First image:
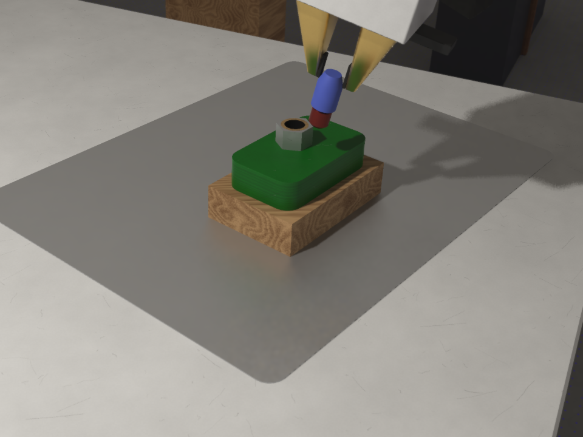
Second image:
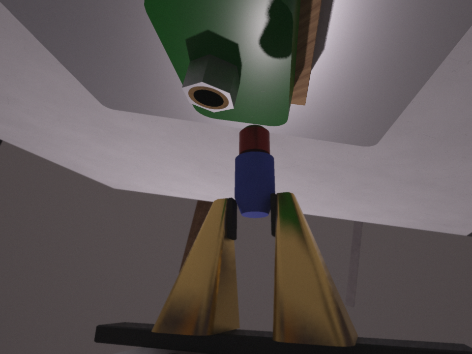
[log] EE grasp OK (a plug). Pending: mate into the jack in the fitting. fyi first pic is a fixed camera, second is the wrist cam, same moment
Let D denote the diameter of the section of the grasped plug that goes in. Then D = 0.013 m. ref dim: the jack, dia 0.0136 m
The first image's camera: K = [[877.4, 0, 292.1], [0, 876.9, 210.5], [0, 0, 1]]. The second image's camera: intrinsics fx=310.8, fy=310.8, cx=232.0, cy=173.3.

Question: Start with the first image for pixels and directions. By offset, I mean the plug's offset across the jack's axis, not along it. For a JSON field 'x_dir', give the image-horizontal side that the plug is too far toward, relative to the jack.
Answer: right
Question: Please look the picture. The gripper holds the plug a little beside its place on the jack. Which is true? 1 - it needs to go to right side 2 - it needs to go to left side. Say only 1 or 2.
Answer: 2
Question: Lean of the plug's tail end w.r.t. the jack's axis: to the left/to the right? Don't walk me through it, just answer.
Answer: Right
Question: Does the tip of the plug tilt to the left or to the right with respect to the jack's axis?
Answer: Left
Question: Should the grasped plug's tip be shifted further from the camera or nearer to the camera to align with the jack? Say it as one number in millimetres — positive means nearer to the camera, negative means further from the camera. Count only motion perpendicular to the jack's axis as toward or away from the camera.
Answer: -17.0
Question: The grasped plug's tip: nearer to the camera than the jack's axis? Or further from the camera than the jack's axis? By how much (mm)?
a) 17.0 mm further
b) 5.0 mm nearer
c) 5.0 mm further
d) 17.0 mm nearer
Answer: d
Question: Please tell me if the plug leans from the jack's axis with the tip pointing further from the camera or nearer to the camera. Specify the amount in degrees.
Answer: Further, 5°
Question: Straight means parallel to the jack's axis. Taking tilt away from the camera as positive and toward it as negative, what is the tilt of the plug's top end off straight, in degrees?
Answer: -5°
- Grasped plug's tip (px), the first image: (317, 124)
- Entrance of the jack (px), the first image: (294, 124)
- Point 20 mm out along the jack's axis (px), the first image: (296, 96)
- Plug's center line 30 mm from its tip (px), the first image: (330, 83)
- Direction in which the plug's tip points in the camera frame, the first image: [-0.24, 0.77, 0.59]
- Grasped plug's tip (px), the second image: (254, 130)
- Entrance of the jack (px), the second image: (208, 98)
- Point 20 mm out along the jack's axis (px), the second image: (197, 139)
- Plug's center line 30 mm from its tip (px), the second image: (254, 196)
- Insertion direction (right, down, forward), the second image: [0.22, -0.94, 0.28]
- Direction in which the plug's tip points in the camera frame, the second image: [0.02, -0.93, 0.36]
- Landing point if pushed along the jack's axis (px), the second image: (258, 110)
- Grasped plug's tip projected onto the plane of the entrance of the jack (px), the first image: (316, 137)
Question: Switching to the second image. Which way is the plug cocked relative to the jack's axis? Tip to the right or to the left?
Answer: Left
